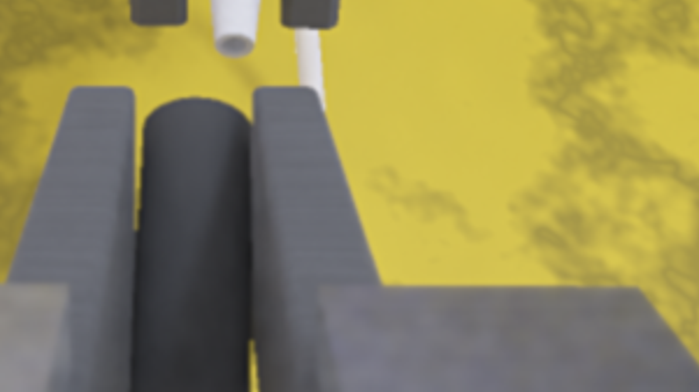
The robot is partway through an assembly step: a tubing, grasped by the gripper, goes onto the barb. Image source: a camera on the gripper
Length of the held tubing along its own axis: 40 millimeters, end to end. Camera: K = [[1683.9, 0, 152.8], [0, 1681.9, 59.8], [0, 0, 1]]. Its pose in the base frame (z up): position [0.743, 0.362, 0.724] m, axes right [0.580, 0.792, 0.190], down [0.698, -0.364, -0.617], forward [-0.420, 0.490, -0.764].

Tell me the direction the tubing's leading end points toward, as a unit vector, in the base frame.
[-0.78, 0.62, 0.00]
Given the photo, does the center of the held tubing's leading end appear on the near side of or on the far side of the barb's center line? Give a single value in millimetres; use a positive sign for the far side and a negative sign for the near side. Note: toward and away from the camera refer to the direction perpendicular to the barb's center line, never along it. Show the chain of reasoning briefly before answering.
Leading end at x=197, y=128, barb at x=234, y=45
Gap along the axis ≈ 8.7 mm
Pushed straight on, it lands at x=199, y=57
Its miss has a component of 12.8 px to the far side
Scale that way ≈ 6.42 px/mm
Offset = 12.8 / 6.42 = 2.0 mm
=> 2.0
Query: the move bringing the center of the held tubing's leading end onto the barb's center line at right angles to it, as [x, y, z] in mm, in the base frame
[1.8, 2.2, 2.6]
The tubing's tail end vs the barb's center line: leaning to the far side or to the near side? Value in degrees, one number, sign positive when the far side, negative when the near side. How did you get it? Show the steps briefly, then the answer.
If it were straight, the tubing would be seen about 54° from end-on
It's seen about 53° from end-on
Its tail end leans 54 - 53 = 1° to the near side, so its leading end points to the far side
=> -1
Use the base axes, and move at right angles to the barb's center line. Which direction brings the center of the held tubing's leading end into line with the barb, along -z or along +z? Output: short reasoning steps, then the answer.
Move right ≈ 3.4 mm, along [0.61, 0.76, 0.20]
Move to the far side ≈ -2.0 mm, along [0.11, 0.17, -0.98]
z: 3.4 × 0.2 + -2.0 × -0.98 = 2.6 mm
=> +z
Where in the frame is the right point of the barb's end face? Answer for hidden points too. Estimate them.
x=254, y=45
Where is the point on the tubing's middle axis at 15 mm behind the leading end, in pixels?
x=193, y=263
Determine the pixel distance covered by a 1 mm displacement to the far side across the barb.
6.5
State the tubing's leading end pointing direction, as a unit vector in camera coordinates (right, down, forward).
[0.04, -0.77, 0.63]
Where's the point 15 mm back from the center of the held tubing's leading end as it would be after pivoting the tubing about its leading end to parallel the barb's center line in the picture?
x=193, y=264
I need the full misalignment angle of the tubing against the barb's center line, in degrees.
1
